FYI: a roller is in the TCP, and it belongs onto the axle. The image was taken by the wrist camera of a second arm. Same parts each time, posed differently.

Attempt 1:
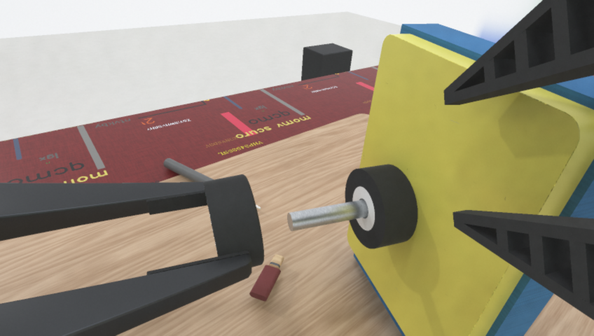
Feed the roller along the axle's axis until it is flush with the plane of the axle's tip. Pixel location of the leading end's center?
[290, 211]
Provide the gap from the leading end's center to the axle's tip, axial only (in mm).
18.5

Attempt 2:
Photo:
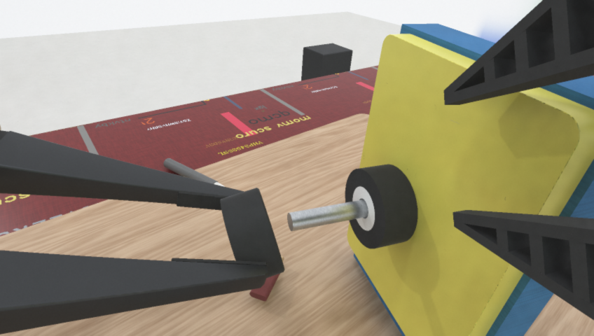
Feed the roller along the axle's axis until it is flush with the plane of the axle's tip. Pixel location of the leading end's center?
[289, 225]
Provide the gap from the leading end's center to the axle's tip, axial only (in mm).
9.4

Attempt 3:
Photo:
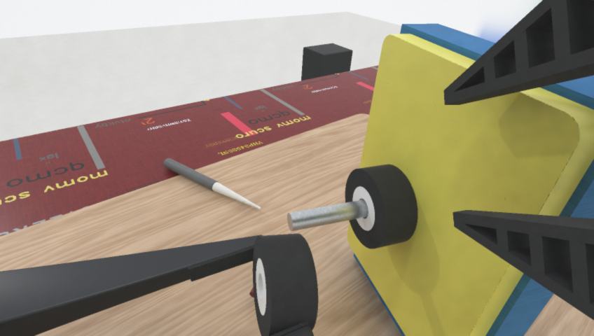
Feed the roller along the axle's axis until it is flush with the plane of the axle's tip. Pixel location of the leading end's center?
[308, 280]
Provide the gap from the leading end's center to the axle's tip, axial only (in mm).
2.6

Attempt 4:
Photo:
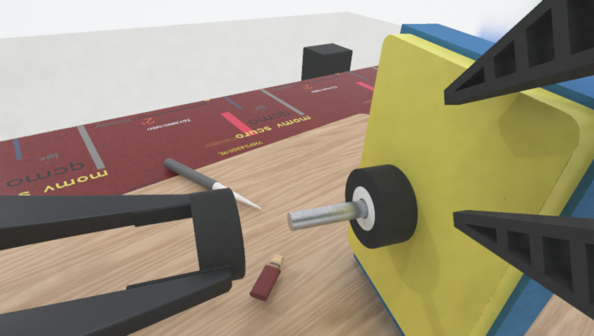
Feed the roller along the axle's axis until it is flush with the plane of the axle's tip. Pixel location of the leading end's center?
[290, 222]
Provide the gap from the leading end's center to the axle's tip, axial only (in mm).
26.4

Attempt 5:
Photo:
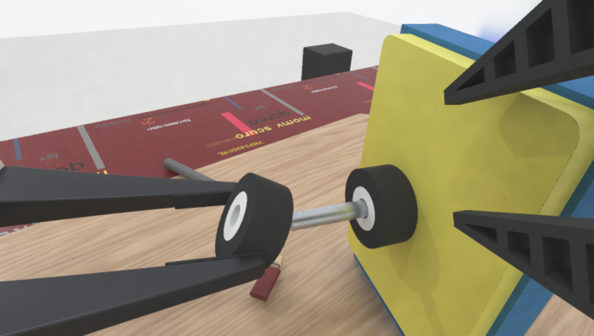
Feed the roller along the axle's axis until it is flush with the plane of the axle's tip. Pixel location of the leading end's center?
[290, 223]
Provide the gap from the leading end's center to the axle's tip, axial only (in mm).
10.3

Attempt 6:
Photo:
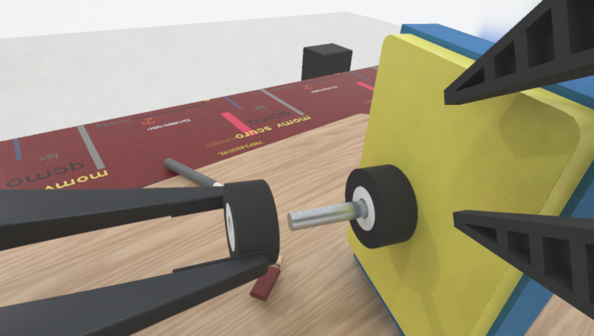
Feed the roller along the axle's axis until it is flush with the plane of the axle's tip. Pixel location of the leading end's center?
[286, 217]
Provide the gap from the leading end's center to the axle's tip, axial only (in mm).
9.8
